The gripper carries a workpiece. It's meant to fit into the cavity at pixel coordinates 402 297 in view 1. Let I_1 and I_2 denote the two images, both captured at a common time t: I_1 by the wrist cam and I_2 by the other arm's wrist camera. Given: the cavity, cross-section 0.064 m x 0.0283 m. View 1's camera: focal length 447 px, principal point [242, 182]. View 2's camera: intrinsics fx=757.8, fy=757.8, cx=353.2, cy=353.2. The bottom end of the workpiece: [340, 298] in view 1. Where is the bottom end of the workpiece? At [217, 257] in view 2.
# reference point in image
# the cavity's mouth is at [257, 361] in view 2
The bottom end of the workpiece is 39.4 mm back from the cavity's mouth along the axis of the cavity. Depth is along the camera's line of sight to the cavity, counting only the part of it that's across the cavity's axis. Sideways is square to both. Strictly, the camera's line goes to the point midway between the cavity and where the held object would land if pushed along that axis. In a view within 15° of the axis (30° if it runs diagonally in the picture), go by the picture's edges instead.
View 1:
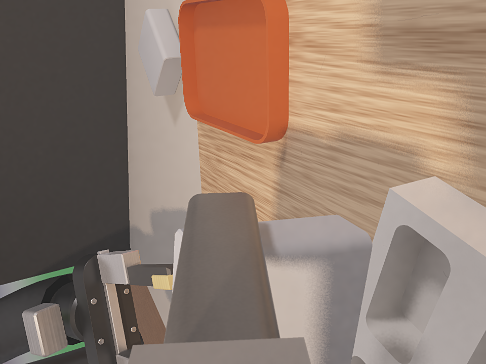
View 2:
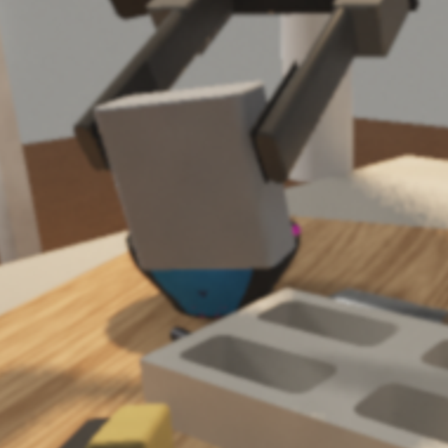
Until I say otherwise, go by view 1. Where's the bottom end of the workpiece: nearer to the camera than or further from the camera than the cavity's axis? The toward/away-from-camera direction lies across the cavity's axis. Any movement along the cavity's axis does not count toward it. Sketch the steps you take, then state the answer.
View 1: leading end at [340, 298], cavity at [402, 297]
View 2: leading end at [217, 257], cavity at [257, 361]
Let g be the gap along the axis, d the offset away from view 1's camera, and s the offset downward in view 1
s ≈ -8.3 mm
In view 1 it looks 19.9 mm out along the axis: 0.76 g + 0.65 d + 0.02 s = 19.9
In view 2 it looks 40.8 mm out along the axis: 0.9 g - 0.41 d + 0.12 s = 40.8
Solving: g = 39.5 mm, d = -15.3 mm
Answer: Nearer
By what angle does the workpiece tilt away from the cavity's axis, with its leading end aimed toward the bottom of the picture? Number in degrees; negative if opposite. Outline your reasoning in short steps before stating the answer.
Leading end at [340, 298]
20 mm back along its center line: [293, 306]
If it were straight, that would be at [295, 315]
The difference has a component of 8.8 px toward the top of the picture
At about 3.03 px/mm, that's 8.8 / 3.03 = 2.9 mm
Its back end leans asin(2.9 / 20) = 8° that way, so its leading end points toward the bottom of the picture
Answer: 8
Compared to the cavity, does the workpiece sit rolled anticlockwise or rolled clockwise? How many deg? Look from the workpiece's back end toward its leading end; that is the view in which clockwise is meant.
Anticlockwise, 14 deg
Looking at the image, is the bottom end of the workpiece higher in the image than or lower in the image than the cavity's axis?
Higher
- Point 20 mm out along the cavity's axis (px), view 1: [367, 312]
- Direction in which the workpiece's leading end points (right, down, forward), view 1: [0.91, -0.04, 0.42]
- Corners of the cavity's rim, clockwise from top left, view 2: [172, 356], [220, 332], [344, 367], [300, 397]
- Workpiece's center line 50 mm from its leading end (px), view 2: [184, 125]
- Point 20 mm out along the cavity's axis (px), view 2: [253, 314]
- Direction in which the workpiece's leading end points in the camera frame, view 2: [0.15, 0.88, 0.45]
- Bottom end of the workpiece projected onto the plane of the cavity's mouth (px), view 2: [225, 351]
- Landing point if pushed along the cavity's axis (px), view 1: [416, 268]
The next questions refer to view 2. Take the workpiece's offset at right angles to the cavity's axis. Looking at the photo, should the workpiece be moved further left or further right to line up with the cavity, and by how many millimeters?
Further right, 11.9 mm
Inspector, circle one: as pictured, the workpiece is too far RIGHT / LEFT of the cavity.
Left
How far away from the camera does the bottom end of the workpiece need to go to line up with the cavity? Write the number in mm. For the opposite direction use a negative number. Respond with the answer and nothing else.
-12.4
